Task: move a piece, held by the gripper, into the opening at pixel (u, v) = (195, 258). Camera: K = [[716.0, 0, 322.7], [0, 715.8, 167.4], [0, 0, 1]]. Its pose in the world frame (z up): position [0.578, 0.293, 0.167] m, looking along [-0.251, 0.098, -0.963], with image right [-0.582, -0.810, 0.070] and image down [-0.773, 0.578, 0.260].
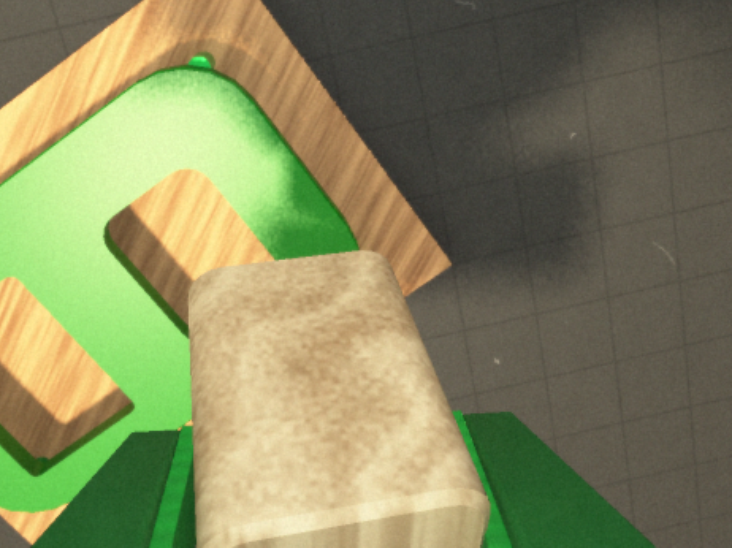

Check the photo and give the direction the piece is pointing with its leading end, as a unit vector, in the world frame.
[0.29, -0.07, -0.95]
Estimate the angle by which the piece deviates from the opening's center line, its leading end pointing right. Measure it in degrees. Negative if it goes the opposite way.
-9
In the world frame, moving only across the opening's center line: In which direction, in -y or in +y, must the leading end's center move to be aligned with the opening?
+y
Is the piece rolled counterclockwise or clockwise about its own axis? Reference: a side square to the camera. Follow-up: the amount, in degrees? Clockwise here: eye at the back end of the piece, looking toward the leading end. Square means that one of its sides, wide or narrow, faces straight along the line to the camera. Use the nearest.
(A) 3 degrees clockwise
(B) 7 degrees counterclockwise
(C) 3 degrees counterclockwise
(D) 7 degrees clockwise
D
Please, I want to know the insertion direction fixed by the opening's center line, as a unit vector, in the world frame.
[0.00, 0.00, -1.00]
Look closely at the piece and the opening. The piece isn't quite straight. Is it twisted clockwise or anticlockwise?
clockwise
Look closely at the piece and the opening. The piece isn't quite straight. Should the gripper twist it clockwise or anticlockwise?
anticlockwise
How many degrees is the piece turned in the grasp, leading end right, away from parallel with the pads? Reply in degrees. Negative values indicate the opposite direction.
-8
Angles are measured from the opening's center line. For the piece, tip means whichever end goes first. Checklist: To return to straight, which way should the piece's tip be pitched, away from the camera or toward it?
The tip should be pitched 15° away from the camera.
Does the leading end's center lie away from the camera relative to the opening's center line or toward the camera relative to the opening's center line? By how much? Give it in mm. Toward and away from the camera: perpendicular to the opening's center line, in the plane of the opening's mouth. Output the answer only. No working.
15.9 mm toward
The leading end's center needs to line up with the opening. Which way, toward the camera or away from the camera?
Away
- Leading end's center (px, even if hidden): [294, 357]
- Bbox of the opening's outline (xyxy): [91, 158, 294, 351]
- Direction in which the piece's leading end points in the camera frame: [-0.18, -0.51, 0.84]
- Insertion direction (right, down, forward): [-0.07, -0.26, 0.96]
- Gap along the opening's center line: 65.6 mm
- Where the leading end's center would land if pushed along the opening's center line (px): [284, 197]
